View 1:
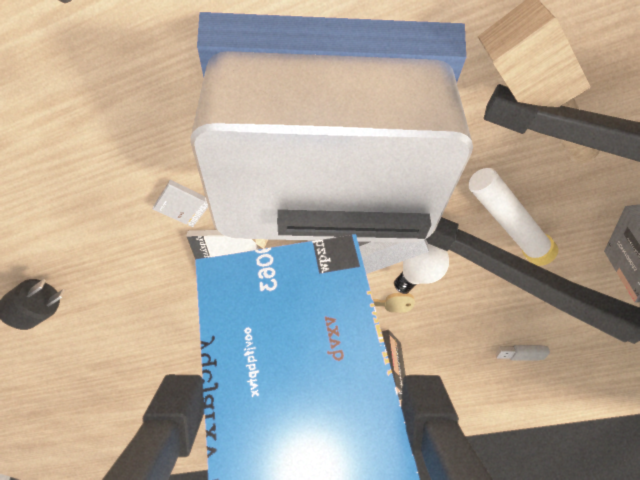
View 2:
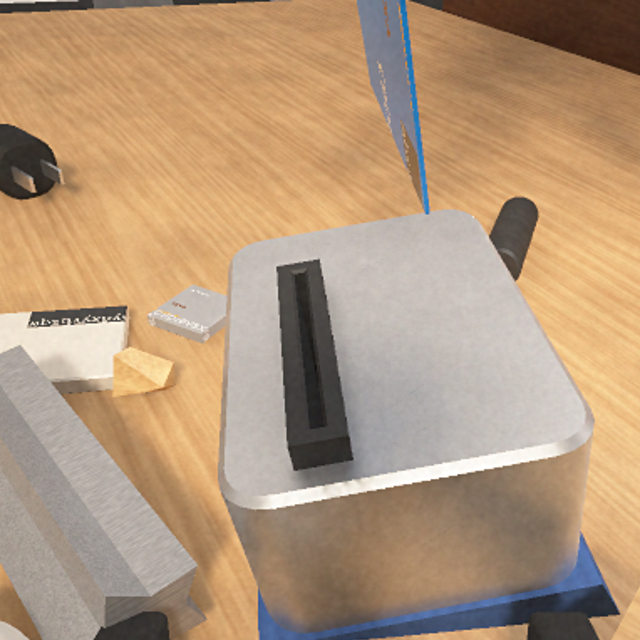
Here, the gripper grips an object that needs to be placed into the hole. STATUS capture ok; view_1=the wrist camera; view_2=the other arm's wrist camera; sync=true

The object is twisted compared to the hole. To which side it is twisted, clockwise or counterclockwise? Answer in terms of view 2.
Counterclockwise
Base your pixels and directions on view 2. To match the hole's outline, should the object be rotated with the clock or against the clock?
with
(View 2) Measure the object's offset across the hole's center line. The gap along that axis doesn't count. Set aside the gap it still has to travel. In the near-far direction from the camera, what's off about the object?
It's too far from the camera.
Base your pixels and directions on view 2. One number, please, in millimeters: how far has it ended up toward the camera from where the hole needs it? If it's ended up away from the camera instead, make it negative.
-31 mm
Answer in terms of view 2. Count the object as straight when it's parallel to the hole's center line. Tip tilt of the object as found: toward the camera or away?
As found, the tip is tilted 11° away from the camera.
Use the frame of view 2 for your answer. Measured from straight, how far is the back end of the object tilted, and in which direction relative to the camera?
11°, toward the camera
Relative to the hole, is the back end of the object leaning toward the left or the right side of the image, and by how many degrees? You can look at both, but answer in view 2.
Toward the left side, 4 degrees
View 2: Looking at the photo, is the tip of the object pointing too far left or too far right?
It's pointing too far right.
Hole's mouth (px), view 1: (353, 230)
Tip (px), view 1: (277, 246)
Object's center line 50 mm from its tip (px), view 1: (302, 401)
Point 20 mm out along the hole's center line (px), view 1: (355, 272)
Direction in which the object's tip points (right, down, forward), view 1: [-0.19, -0.87, 0.46]
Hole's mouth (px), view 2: (306, 336)
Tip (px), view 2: (397, 142)
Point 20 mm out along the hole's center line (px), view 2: (286, 248)
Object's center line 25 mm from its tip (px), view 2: (379, 21)
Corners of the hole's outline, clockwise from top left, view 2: (293, 271), (304, 269), (323, 424), (309, 427)
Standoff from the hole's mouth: 25 mm
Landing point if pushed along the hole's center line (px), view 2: (407, 248)
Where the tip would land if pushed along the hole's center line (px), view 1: (280, 188)
